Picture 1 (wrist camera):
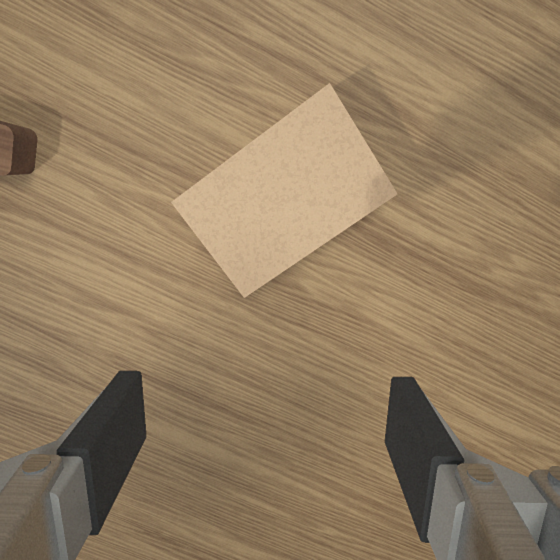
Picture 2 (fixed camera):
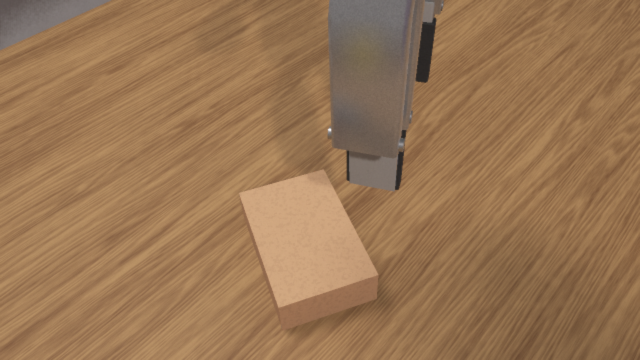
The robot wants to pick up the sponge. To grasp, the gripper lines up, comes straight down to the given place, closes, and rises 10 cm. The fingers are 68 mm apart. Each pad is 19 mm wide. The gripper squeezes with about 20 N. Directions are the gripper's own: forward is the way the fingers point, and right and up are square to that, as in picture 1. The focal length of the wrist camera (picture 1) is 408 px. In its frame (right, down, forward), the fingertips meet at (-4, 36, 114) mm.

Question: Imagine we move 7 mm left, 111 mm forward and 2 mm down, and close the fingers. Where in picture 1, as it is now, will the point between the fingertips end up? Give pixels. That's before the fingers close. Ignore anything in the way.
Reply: (260, 292)

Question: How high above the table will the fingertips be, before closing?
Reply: 14 mm

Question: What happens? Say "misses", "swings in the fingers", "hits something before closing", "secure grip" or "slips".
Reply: slips

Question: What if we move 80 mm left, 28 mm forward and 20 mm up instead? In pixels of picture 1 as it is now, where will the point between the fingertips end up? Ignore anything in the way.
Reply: (29, 301)

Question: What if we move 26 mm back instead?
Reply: (261, 475)
